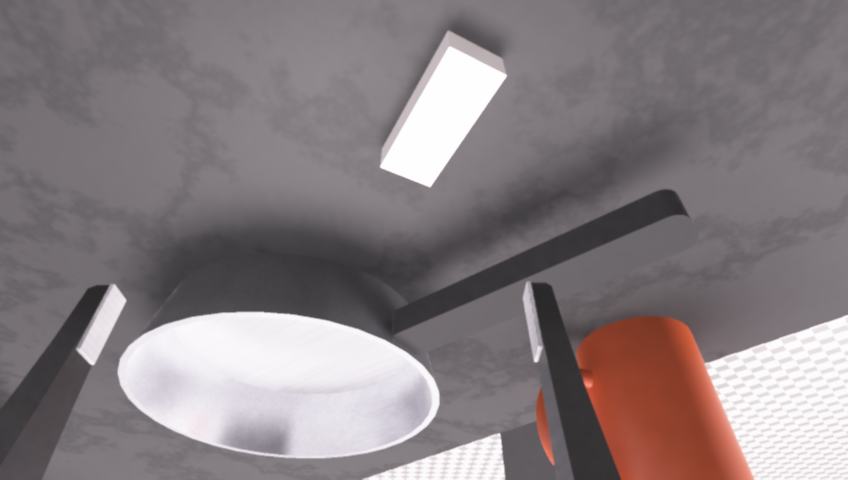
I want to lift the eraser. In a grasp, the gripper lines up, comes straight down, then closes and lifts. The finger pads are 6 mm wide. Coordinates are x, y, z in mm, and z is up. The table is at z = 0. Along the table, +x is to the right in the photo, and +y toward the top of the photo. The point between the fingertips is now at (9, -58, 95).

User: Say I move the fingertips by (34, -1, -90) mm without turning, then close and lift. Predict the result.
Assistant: It's held firmly, and lifts cleanly.
